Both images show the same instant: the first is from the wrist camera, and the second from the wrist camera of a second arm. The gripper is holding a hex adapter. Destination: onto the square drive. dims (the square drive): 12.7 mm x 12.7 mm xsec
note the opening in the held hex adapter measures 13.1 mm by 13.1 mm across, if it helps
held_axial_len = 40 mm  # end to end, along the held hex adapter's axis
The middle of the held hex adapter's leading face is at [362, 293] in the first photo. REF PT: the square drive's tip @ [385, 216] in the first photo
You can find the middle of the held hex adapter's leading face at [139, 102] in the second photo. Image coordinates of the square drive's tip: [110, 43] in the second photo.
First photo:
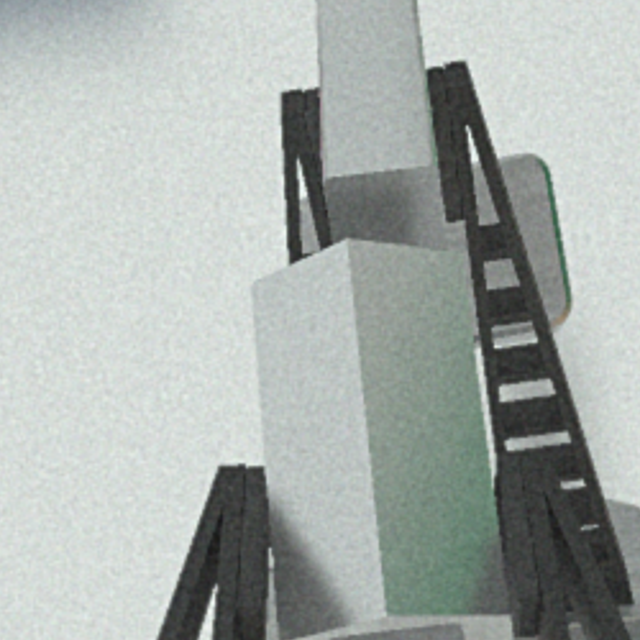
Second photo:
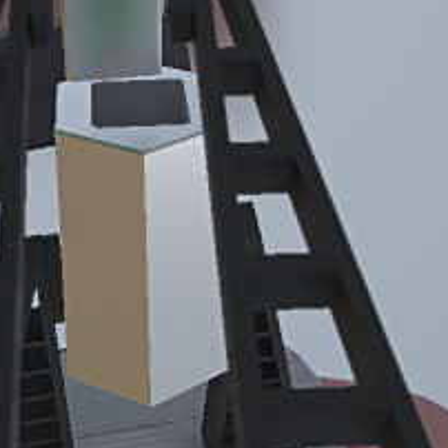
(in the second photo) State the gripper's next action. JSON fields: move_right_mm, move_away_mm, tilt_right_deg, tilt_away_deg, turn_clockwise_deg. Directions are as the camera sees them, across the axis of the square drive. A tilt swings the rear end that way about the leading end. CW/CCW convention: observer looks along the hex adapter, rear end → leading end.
{"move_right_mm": -3.6, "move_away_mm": 4.0, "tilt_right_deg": 0, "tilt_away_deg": 20, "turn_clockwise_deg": 3}
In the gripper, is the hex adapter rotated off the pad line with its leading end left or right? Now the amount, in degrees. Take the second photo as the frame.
3.7° right
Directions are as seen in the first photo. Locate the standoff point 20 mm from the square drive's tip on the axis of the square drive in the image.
[396, 344]
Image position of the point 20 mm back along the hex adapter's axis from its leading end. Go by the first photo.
[380, 461]
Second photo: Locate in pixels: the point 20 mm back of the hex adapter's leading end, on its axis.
[142, 228]
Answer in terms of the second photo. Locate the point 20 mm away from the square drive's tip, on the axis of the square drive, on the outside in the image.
[114, 140]
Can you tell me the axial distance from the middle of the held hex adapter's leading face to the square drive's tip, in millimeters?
7
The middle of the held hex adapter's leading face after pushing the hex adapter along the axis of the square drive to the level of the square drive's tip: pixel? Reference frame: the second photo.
[138, 64]
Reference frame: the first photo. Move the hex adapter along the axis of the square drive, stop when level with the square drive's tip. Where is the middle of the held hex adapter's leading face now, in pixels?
[359, 248]
